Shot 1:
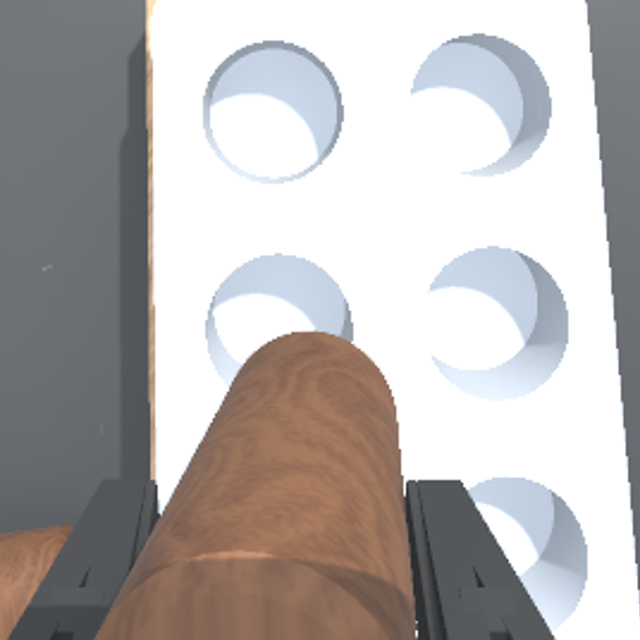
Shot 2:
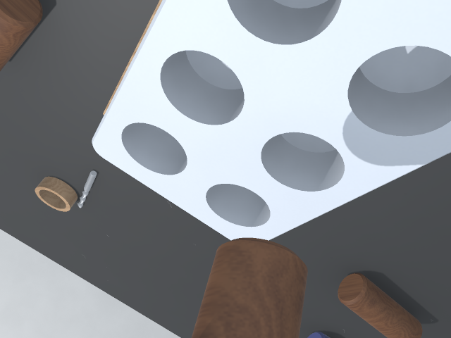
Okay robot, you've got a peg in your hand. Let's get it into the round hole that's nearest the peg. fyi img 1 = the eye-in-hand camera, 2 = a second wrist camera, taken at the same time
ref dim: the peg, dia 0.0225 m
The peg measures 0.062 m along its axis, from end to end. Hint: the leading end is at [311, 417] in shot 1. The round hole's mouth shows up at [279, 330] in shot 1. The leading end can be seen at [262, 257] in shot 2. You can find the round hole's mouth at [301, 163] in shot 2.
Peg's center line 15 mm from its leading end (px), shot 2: [249, 318]

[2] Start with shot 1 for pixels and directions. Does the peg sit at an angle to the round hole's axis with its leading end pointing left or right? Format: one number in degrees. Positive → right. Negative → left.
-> 6
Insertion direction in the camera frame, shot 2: [0.33, -0.72, 0.61]
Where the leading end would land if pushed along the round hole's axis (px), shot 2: [295, 152]
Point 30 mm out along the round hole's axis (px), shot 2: [277, 244]
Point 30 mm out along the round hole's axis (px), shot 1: [278, 382]

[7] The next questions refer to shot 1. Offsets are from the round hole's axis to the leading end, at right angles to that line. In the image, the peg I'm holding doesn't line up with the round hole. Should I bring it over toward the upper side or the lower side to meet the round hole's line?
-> upper

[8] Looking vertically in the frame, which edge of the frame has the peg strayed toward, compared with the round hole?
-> The bottom edge
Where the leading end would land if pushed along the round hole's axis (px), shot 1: [304, 343]

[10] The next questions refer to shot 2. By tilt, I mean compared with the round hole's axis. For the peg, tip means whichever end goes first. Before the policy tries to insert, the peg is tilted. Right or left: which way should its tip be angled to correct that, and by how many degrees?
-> Right, 5 degrees
